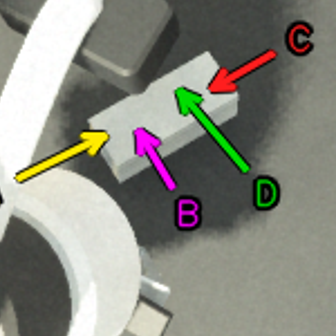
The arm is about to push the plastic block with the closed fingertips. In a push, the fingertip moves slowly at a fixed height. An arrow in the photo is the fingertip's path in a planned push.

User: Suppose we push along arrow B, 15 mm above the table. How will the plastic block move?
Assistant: It slides, and turns clockwise by about 35° (seen from above).
